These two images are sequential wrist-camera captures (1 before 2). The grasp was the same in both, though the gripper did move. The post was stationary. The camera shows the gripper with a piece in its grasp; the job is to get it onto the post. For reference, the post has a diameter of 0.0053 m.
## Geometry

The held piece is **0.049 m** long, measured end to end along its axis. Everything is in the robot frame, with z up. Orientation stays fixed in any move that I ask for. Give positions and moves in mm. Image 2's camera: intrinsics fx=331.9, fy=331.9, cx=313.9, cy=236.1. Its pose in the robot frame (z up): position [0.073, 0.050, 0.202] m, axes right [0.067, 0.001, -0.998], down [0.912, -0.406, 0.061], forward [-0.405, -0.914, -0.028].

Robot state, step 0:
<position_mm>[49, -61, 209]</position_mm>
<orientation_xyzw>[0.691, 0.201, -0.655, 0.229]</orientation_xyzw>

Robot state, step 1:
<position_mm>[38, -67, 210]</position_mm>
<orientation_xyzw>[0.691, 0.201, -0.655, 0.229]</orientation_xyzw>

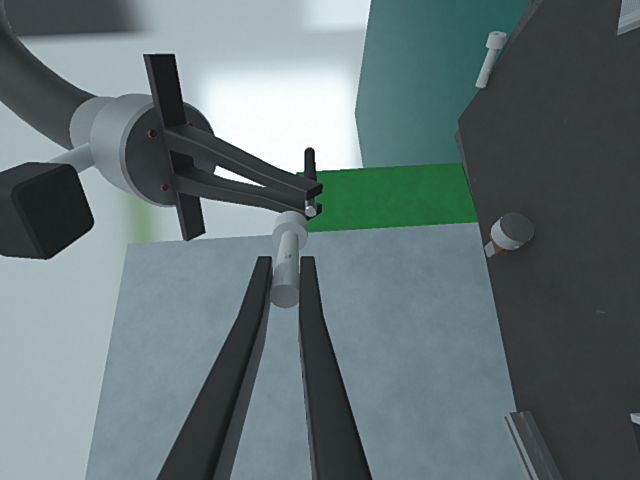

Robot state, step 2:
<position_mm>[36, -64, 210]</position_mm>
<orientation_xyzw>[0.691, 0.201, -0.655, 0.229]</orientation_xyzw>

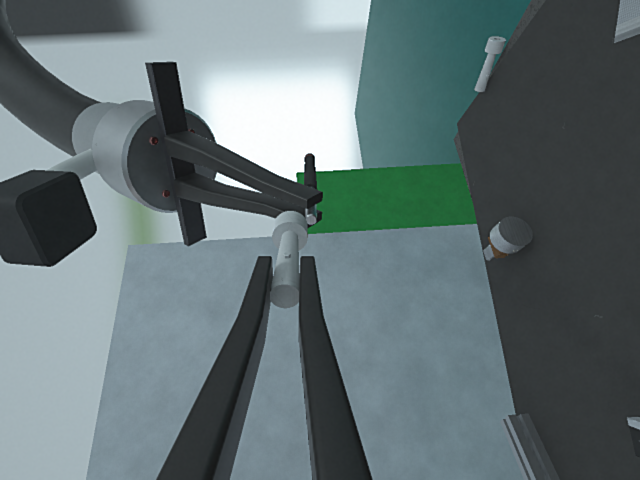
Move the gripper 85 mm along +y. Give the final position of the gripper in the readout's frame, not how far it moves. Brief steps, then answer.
Now at [36, -64, 210]
Move by [0, 85, 0]
x: 36 + 0 = 36
y: -64 + 85 = 21
z: 210 + 0 = 210
=> [36, 21, 210]

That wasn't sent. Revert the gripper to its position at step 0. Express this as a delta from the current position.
[13, 3, -1]

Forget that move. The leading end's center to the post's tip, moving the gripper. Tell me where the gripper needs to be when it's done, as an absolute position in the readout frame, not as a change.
[35, -62, 201]
